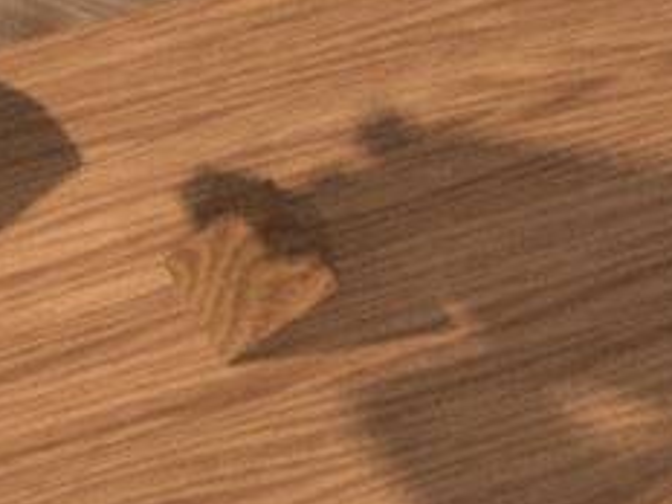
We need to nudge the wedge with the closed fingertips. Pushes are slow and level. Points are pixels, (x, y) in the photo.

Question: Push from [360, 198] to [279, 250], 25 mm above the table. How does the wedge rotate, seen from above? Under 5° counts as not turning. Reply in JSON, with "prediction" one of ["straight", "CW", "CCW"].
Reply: {"prediction": "straight"}
